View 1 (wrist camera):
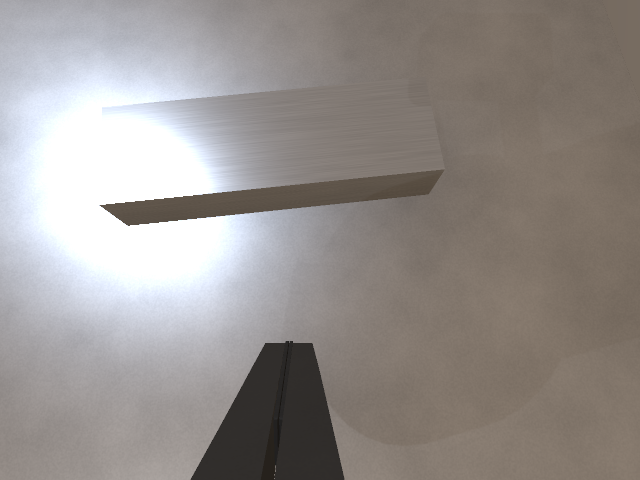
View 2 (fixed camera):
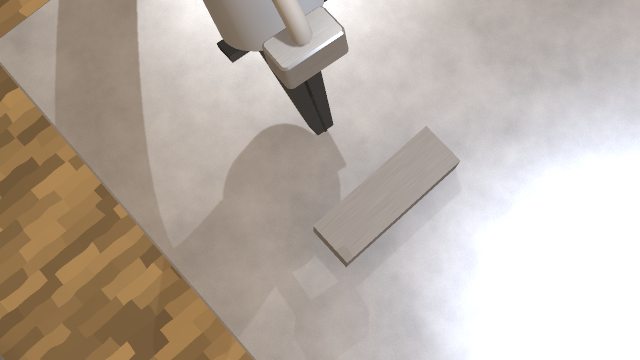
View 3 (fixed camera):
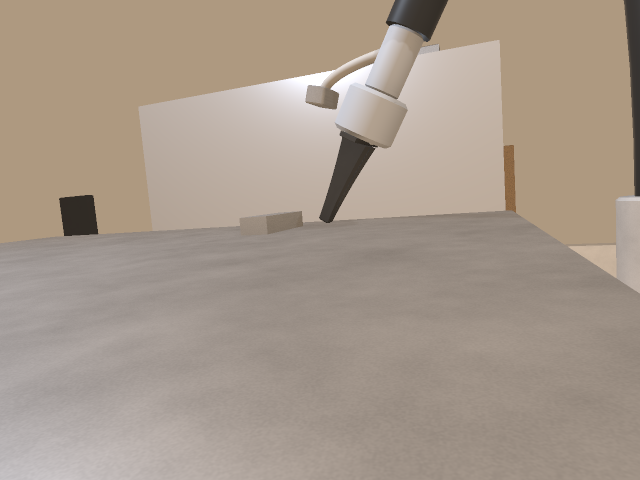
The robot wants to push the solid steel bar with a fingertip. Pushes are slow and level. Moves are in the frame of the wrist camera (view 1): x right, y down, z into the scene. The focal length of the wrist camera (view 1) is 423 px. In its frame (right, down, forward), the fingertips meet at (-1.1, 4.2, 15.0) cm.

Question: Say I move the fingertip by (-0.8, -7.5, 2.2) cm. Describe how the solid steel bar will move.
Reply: It slides along with almost no turn.
